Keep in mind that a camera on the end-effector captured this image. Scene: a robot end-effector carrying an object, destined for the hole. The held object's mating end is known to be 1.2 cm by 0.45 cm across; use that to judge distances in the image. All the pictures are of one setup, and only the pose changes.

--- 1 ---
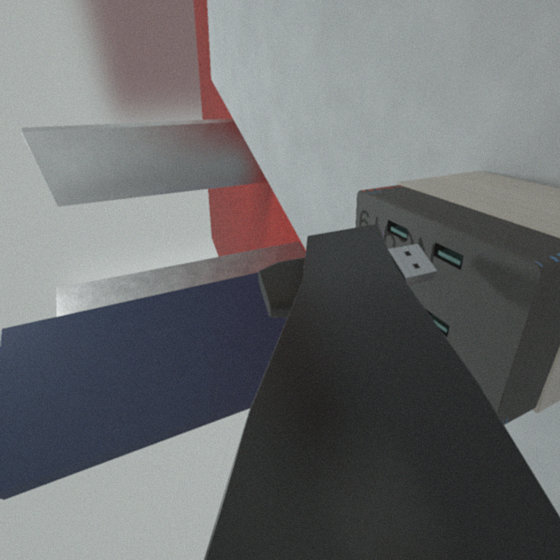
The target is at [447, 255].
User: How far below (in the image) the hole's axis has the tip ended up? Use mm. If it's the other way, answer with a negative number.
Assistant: 0.0

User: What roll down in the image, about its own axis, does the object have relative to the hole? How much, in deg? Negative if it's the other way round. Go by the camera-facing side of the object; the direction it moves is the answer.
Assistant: 23

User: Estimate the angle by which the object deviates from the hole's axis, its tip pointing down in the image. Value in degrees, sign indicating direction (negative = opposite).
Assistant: 3

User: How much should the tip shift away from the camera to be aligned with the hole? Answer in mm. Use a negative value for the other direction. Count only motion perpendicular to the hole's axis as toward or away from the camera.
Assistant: -0.1

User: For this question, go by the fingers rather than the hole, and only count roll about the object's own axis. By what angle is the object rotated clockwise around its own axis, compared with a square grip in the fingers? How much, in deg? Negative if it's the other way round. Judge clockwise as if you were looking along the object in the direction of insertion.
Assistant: 22
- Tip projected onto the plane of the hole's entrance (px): [447, 255]

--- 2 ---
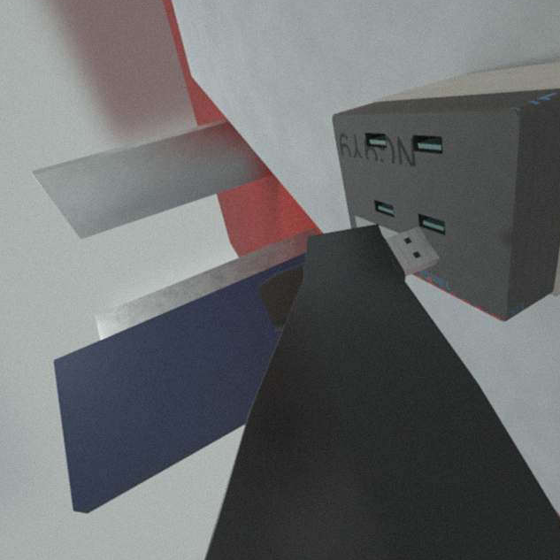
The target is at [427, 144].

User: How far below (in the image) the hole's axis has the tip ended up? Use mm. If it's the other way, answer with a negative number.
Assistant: 28.0

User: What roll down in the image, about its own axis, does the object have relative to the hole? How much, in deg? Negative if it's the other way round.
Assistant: 34

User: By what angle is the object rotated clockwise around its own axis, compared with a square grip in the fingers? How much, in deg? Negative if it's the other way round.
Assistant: 31
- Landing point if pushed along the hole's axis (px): [457, 230]

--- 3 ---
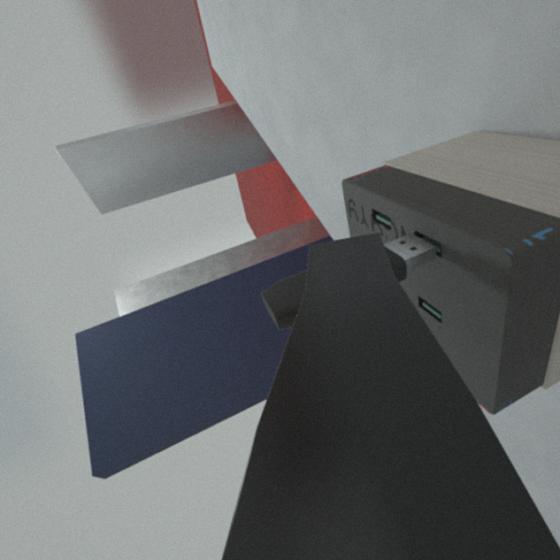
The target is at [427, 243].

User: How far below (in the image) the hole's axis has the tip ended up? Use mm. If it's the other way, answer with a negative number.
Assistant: 0.0

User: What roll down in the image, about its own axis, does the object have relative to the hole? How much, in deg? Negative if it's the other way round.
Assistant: 0

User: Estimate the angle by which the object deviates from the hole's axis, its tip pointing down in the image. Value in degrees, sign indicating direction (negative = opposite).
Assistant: 0

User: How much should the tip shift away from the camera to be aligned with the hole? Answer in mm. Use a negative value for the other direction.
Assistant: 0.0

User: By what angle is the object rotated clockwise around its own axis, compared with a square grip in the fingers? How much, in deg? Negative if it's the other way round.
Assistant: 0
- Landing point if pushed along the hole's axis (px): [427, 243]

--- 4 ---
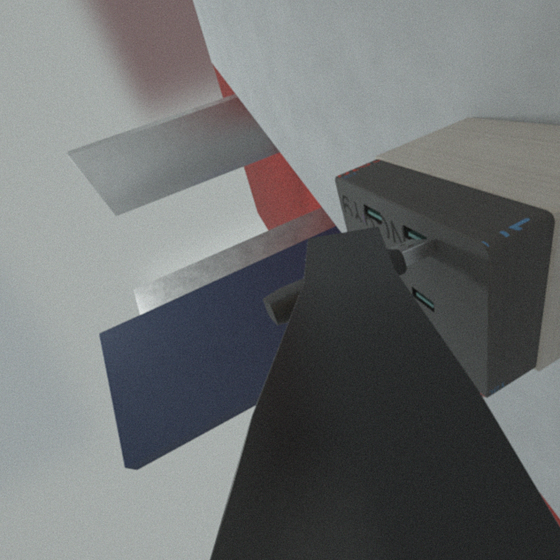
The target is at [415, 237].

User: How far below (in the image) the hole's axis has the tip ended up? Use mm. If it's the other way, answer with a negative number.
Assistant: 3.6

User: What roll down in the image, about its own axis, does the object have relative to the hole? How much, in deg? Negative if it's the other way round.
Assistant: -22

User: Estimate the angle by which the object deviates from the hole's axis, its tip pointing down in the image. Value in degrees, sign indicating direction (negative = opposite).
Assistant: 3

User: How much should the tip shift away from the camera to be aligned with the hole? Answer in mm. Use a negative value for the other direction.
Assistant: 4.1

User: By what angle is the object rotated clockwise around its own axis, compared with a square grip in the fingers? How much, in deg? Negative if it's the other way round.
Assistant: -22
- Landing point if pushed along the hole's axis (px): [426, 244]

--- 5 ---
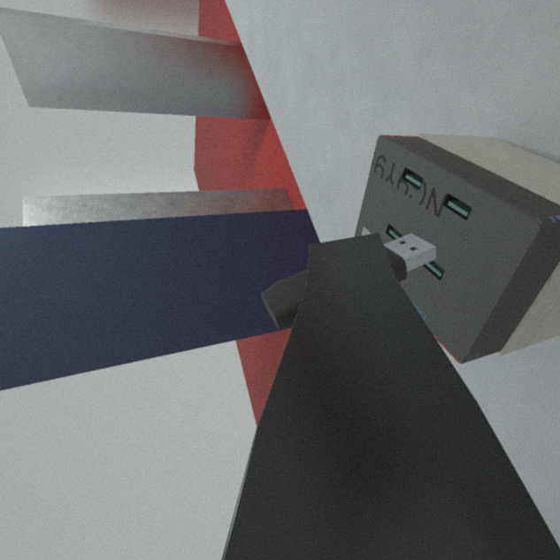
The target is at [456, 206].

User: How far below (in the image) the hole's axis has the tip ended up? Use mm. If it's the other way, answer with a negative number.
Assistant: 11.7

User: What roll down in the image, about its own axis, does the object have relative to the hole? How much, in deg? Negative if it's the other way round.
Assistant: -11

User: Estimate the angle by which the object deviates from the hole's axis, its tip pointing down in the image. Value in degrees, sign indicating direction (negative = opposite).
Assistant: -14

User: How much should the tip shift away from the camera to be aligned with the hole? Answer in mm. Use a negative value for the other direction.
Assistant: 8.1

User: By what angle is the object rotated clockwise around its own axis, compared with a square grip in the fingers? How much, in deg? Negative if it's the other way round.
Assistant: 0
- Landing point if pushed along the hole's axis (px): [477, 238]

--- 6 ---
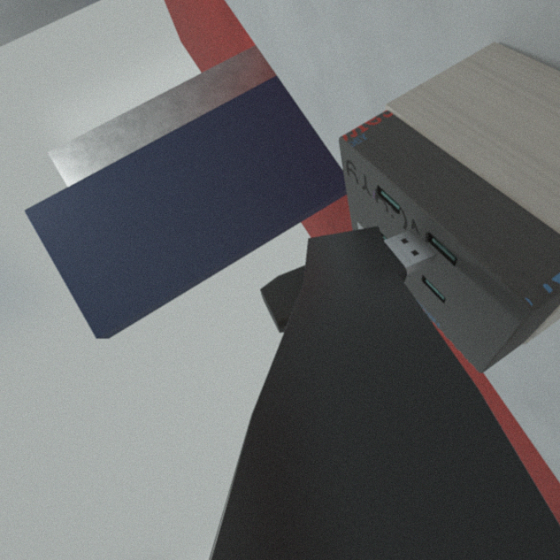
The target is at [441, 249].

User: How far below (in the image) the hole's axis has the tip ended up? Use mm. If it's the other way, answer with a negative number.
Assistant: -4.0

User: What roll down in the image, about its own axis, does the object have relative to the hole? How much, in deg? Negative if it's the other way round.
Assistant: 0

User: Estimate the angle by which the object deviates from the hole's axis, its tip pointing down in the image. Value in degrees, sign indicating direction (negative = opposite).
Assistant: 9

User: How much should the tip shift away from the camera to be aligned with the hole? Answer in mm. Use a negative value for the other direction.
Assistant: -1.9

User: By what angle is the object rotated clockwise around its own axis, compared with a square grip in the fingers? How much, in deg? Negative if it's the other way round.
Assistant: 23
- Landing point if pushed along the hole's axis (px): [431, 239]

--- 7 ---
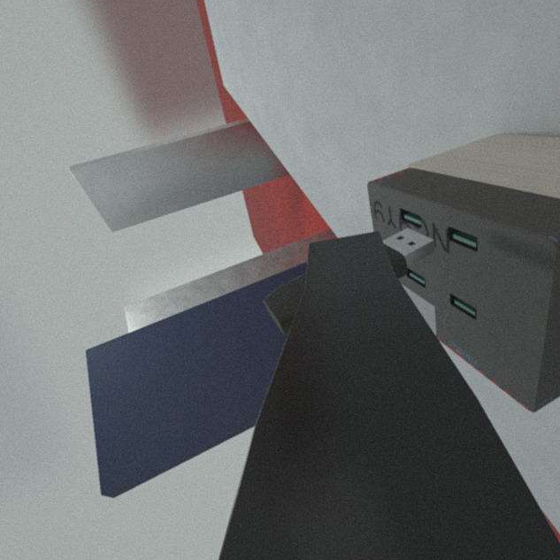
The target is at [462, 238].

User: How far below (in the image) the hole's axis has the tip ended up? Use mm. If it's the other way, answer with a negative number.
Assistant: -4.8

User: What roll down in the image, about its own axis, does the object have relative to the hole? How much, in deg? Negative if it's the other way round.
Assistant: 3

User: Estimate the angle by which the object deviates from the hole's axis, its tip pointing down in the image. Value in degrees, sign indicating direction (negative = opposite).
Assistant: -4

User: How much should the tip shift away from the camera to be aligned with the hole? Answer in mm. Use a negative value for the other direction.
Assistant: -2.4

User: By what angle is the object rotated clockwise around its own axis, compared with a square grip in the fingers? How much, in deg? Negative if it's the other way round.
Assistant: 0
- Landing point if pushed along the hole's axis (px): [451, 226]

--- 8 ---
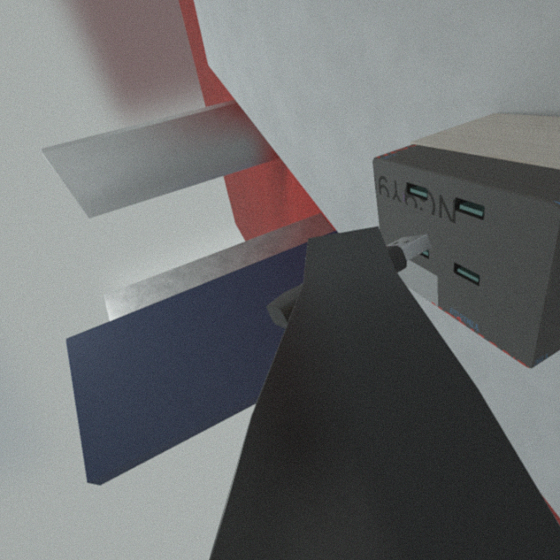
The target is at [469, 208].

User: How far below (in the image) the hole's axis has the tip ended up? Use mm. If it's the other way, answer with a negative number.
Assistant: 3.1

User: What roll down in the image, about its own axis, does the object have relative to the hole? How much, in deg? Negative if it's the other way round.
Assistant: -23

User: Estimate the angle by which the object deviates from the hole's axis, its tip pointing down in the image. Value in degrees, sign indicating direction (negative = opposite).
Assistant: -3

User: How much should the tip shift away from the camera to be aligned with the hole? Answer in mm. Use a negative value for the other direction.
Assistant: -1.7

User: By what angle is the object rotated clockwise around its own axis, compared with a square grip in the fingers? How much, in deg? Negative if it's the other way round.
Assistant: -23
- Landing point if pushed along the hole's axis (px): [469, 218]
